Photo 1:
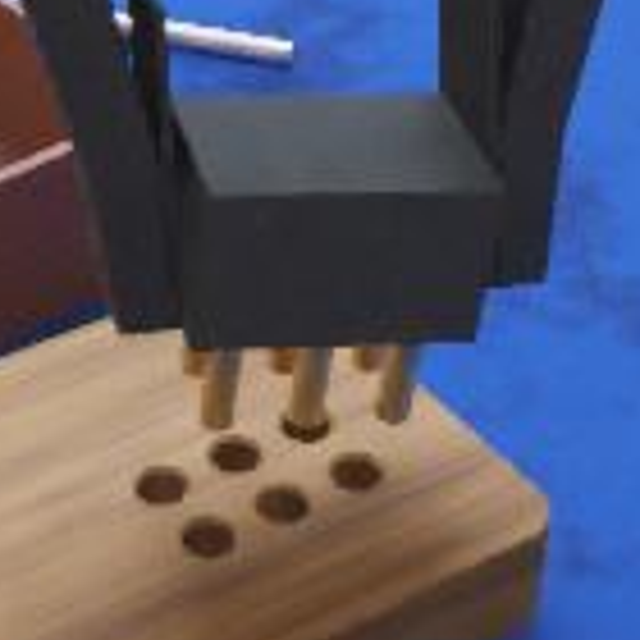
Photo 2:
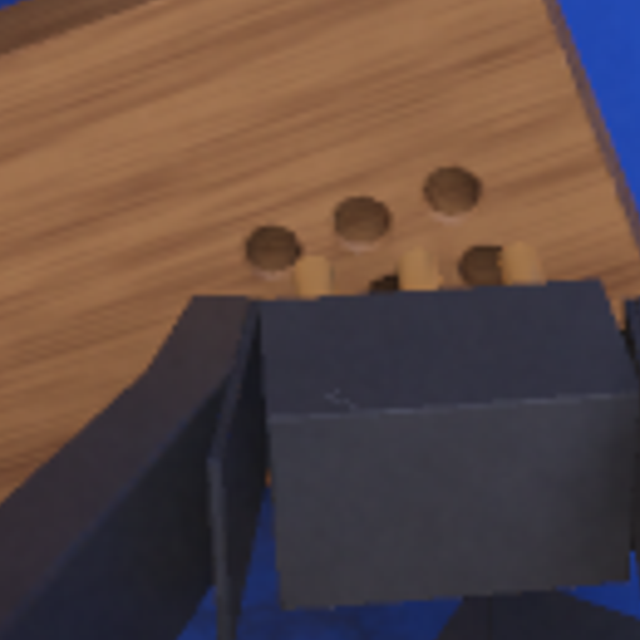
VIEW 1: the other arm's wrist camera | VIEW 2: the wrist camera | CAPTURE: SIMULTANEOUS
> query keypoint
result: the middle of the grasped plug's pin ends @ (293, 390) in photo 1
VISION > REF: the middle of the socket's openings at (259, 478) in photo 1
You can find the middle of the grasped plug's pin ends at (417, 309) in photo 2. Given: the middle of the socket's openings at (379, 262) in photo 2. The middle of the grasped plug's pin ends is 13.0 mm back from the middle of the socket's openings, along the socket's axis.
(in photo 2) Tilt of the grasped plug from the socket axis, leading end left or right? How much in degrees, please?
6.7 degrees left

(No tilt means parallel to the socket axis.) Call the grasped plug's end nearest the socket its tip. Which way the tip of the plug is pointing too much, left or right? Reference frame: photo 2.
It points too much to the left.

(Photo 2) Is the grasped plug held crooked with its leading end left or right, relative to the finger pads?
Left

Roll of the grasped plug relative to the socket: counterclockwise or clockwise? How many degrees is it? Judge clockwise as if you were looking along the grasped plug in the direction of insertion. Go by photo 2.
20.7 degrees clockwise

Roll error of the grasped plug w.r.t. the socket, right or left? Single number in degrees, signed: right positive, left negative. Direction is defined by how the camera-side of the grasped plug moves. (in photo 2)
+20.7

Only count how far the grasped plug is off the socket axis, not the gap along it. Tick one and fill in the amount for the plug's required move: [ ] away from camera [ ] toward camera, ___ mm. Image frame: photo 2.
Away from camera, 2 mm

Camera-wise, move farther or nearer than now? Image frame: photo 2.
Farther

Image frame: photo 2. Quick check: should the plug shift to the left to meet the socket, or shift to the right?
It should shift to the left.

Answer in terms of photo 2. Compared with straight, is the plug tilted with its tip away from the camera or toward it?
It's tilted with its tip away from the camera.

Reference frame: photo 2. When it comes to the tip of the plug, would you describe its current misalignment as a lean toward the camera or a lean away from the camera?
Away
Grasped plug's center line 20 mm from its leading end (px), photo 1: (314, 263)
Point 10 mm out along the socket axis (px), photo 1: (260, 421)
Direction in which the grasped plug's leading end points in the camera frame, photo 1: [-0.10, 0.81, 0.58]
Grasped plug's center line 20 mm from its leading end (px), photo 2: (436, 406)
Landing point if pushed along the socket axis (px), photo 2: (418, 250)
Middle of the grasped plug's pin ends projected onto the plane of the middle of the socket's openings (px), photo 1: (291, 464)

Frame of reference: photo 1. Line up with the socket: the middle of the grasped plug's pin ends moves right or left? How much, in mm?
4 mm left

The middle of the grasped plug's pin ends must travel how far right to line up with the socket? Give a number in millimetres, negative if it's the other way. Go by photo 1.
-4
